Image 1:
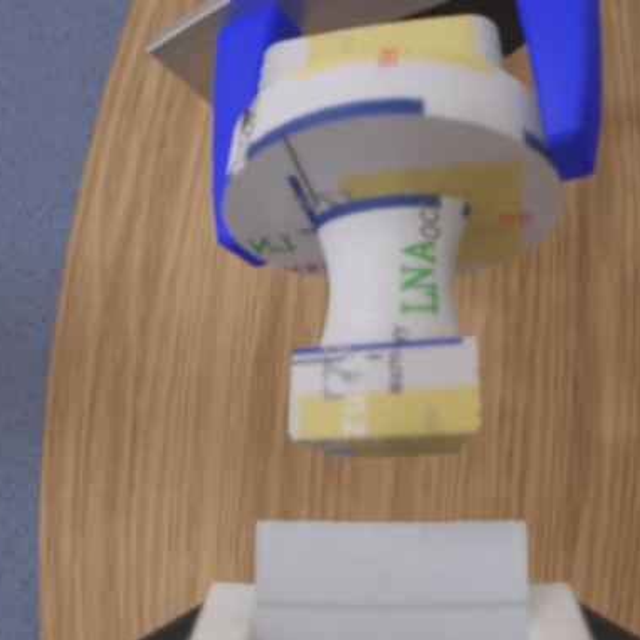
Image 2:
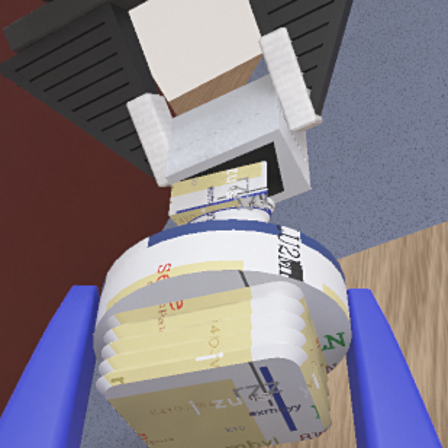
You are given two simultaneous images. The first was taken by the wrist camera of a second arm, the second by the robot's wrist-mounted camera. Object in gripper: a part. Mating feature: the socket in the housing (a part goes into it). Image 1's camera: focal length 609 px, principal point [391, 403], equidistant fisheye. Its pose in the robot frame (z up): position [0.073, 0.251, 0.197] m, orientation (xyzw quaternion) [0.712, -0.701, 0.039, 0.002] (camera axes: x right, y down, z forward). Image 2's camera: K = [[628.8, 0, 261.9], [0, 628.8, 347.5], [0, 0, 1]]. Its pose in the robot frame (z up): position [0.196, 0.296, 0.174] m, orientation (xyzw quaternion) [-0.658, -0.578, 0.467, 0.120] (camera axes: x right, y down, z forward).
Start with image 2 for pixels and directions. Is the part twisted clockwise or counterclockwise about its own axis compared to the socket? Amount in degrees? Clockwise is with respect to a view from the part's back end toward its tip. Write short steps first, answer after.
Across its tip, its midline runs from [184, 200] to [269, 180]
Matched to the socket, that would run from [188, 206] to [267, 174]
So it's rolled about 10° clockwise
=> 10° clockwise
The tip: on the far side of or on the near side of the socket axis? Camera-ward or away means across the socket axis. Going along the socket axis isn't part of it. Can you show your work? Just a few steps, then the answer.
Image 2: tip at [226, 191], socket at [238, 183]
Image 1: tip at [390, 447], socket at [391, 530]
Let g be the gap along the axis, d the offset away from image 2's camera, and s the offset to the right in image 2
s ≈ -2.7 mm
In image 2 it looks 1.7 mm out along the axis: 0.62 g + 0.78 d + 0.01 s = 1.7
In image 1 it looks 9.4 mm out along the axis: 1.0 g - 0.08 d - 0.04 s = 9.4
Solving: g = 8.9 mm, d = -4.9 mm
=> Near side
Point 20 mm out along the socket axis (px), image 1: [391, 372]
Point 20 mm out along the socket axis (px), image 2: [238, 243]
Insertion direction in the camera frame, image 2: [-0.01, -0.80, 0.60]
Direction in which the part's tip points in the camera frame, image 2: [-0.01, -0.80, 0.60]
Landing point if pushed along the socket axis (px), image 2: [227, 165]
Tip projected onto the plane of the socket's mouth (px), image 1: [390, 525]
